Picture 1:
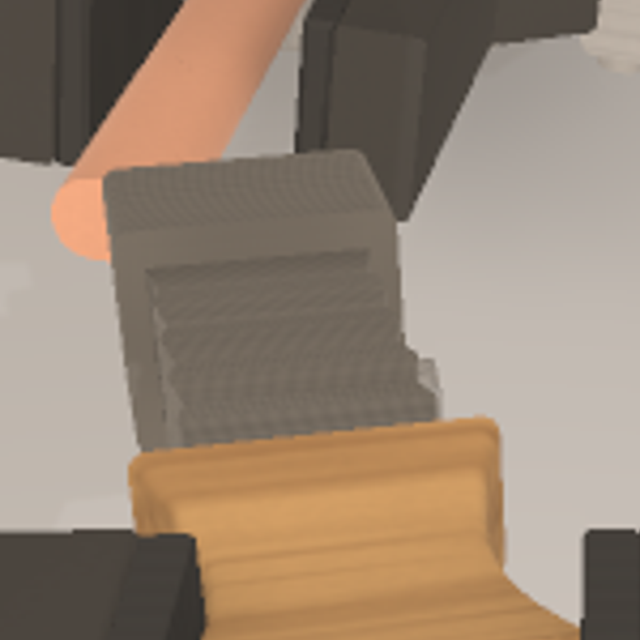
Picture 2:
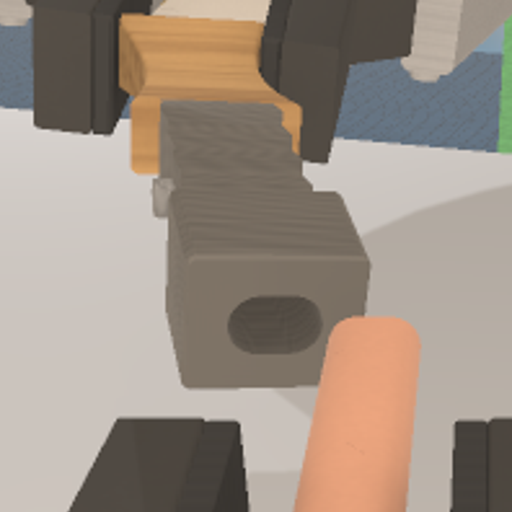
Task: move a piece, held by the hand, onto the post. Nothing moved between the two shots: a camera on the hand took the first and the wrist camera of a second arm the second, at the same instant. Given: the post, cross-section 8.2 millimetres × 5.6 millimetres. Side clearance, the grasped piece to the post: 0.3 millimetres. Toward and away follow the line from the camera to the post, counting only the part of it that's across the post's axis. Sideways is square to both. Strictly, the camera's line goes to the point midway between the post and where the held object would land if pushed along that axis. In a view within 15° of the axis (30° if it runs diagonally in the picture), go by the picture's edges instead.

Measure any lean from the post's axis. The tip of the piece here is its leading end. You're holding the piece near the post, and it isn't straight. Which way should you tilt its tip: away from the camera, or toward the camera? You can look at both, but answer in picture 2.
toward
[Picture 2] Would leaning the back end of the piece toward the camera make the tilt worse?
Yes
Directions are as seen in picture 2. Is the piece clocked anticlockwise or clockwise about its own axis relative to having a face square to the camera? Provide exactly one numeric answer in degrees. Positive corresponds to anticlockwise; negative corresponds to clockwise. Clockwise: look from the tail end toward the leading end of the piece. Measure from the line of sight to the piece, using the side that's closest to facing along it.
+19.0
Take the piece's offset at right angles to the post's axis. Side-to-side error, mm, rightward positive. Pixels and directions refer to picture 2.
-8.9 mm
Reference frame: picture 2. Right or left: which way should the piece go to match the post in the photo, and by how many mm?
Right, 8.9 mm
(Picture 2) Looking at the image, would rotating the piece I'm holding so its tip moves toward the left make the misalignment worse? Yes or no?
No
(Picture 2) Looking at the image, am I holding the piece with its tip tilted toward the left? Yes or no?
No
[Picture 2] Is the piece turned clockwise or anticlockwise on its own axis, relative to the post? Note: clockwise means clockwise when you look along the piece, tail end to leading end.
Anticlockwise
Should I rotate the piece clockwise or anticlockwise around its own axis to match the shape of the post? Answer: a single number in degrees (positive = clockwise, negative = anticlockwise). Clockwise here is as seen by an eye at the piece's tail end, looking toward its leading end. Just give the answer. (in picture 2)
+8.7
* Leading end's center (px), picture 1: (244, 264)
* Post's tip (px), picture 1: (113, 222)
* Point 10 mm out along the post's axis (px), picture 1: (75, 285)
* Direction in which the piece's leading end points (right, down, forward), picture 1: [-0.24, -0.49, 0.84]
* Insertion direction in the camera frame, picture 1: [0.05, -0.56, 0.82]
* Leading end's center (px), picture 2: (275, 325)
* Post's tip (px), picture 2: (374, 345)
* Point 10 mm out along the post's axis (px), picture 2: (382, 296)
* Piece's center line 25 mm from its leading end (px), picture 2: (234, 197)
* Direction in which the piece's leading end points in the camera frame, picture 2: [0.28, 0.62, -0.73]
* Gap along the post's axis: 3.6 mm
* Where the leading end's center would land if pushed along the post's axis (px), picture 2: (270, 343)
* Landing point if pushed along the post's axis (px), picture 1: (254, 242)
